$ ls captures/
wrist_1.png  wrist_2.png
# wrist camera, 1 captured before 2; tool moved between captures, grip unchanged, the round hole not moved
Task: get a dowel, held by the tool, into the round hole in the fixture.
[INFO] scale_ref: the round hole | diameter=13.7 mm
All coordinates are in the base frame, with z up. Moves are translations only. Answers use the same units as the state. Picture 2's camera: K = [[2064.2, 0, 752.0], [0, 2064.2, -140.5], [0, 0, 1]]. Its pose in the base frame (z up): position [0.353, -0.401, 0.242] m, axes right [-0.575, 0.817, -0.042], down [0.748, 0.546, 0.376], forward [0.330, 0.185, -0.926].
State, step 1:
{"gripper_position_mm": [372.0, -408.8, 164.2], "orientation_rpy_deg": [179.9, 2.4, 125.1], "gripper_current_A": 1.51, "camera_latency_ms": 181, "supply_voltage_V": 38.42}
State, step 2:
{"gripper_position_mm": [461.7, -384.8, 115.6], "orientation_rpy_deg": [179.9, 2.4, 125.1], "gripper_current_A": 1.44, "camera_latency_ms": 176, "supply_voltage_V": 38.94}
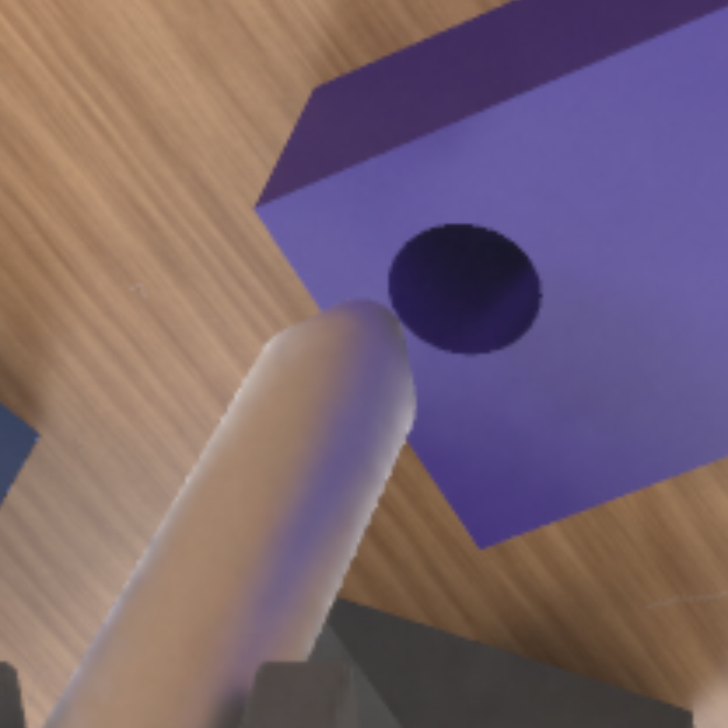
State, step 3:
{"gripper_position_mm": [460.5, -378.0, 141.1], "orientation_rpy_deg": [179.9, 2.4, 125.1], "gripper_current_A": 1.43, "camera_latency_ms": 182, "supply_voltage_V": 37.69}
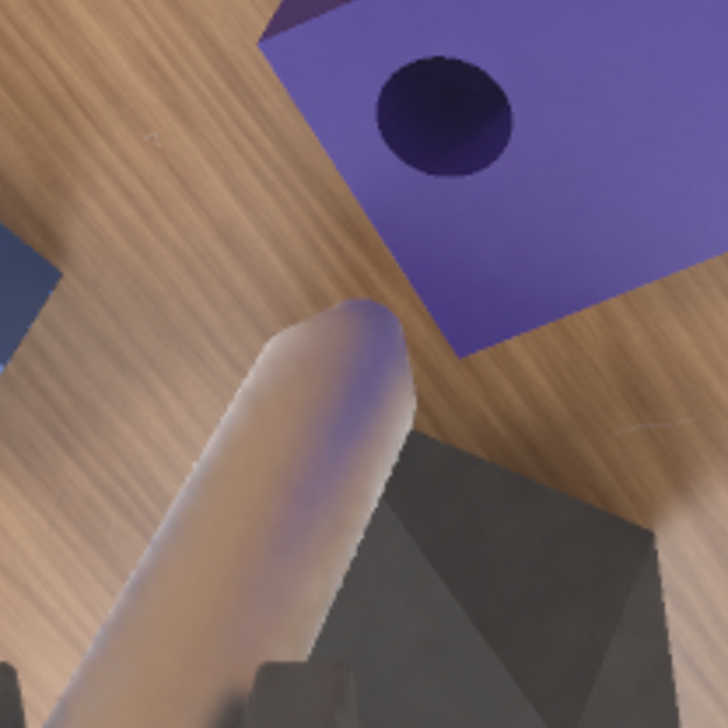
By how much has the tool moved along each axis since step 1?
[88.5, 30.8, -23.1]
